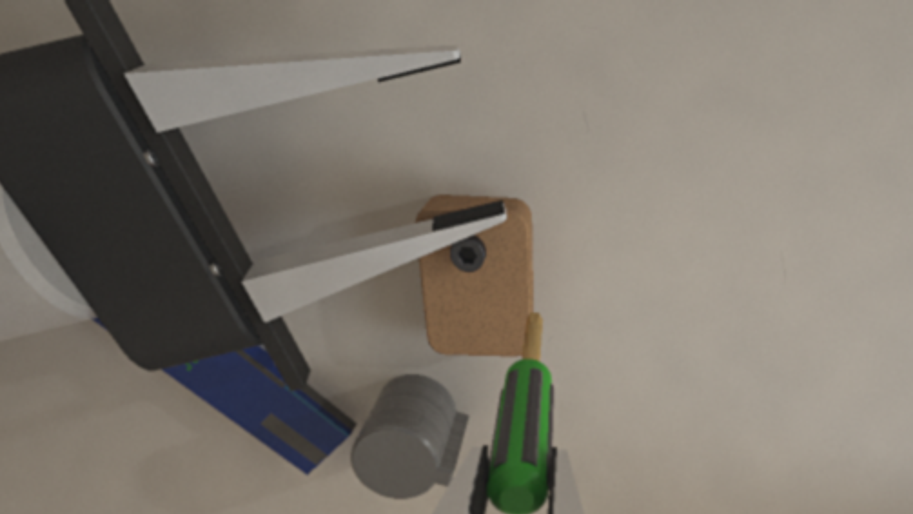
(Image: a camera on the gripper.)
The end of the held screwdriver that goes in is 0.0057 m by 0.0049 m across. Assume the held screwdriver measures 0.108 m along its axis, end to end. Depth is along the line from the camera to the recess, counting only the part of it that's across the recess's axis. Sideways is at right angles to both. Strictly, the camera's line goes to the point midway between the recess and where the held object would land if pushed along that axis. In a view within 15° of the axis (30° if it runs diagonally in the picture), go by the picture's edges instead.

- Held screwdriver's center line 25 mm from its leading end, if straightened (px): [531, 347]
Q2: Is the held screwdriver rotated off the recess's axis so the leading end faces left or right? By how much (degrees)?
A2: 1° left
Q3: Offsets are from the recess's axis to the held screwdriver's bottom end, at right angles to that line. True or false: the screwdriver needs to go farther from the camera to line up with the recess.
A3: False
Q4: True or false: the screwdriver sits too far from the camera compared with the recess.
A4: True
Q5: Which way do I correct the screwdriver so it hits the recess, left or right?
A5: left
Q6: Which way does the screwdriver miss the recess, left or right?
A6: right
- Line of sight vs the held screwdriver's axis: 21°
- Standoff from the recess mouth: 23.1 mm
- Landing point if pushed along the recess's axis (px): [537, 296]
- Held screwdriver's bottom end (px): [534, 319]
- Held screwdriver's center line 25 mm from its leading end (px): [532, 348]
